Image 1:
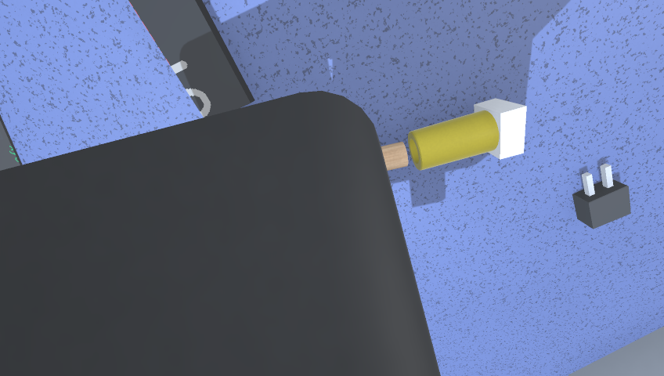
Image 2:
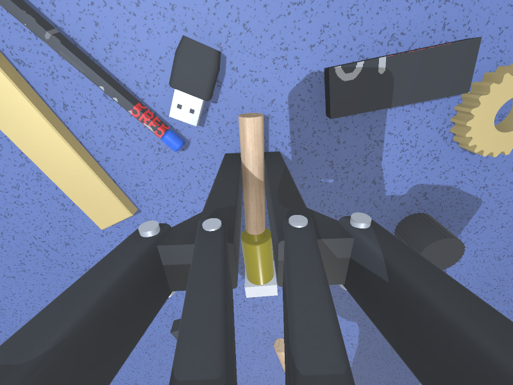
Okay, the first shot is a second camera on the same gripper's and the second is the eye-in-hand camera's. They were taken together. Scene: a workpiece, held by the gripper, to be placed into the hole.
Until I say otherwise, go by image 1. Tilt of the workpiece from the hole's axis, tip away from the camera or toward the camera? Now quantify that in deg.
Away, 1 degree
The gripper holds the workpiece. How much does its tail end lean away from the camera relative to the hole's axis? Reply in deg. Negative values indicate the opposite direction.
-1
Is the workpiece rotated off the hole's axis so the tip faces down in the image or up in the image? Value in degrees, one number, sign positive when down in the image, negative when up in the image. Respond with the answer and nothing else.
3
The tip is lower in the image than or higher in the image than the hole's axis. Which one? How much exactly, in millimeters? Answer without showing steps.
Higher, 0.1 mm
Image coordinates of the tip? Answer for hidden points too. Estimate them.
(404,153)
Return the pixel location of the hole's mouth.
(414,151)
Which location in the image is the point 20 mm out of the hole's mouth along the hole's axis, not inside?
(367,164)
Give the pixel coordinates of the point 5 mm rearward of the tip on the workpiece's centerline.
(392,156)
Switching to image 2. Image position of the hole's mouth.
(256,234)
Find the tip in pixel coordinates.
(255,228)
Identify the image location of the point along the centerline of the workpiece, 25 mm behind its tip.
(253,186)
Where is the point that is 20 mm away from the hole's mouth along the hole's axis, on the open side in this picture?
(252,203)
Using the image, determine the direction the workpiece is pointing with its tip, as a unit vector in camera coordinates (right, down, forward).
[0.03, 0.88, 0.47]
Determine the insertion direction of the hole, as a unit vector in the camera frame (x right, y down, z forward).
[0.09, 0.88, 0.47]
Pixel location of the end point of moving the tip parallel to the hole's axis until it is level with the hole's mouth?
(256,234)
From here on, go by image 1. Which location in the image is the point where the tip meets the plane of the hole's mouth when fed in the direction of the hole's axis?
(413,151)
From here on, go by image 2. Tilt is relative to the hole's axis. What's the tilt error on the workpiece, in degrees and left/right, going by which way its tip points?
3° left
